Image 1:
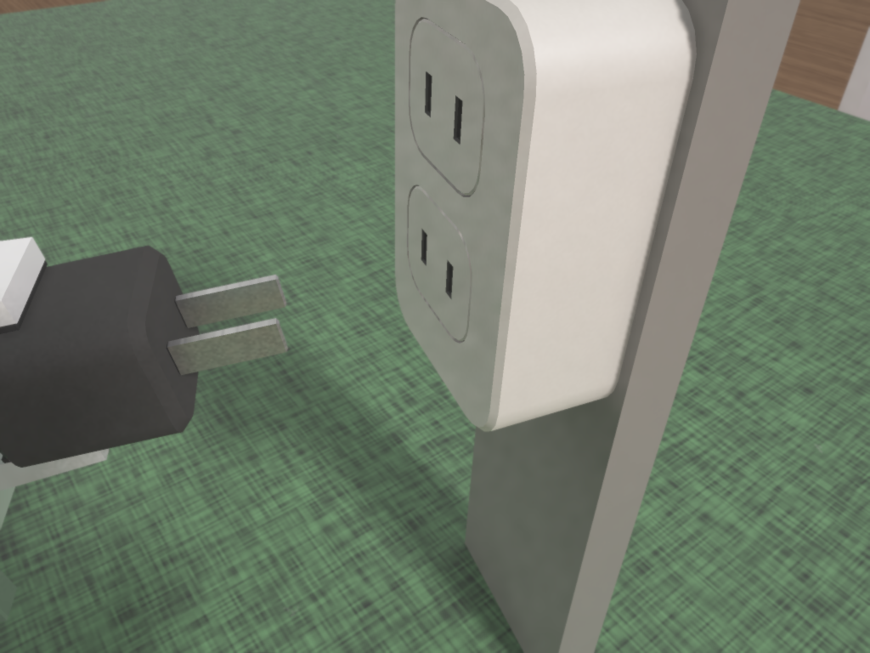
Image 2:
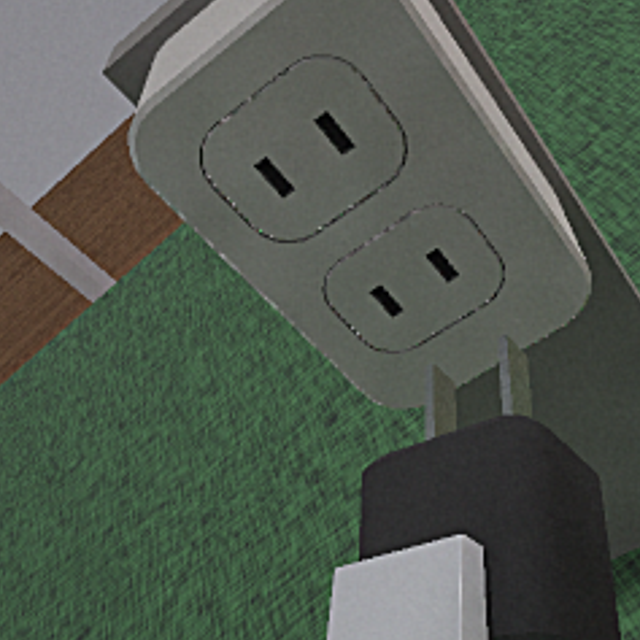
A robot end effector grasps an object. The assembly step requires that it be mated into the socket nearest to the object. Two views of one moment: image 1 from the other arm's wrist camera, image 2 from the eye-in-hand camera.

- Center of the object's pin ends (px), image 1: (283,311)
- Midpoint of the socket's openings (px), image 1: (436,263)
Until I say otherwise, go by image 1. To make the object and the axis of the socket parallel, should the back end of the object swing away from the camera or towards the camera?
Towards
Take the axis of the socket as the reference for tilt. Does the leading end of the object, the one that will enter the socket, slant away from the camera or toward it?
toward
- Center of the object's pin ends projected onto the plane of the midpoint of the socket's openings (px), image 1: (457,274)
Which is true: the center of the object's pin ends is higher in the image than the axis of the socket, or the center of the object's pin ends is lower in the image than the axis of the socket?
Lower
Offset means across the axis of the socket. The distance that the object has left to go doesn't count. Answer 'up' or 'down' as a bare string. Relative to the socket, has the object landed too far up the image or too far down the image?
down
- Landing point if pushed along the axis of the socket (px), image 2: (448,244)
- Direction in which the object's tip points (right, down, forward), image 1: [0.98, -0.21, 0.04]
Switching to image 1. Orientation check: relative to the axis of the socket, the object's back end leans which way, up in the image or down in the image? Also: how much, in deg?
0°
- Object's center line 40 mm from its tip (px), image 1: (52,361)
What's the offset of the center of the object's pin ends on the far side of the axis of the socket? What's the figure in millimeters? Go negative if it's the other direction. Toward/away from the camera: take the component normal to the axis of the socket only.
-9.6
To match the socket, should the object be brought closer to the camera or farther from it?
Farther
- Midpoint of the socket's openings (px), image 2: (414,283)
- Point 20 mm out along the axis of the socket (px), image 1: (340,282)
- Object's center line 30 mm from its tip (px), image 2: (484,543)
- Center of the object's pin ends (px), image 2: (475,359)
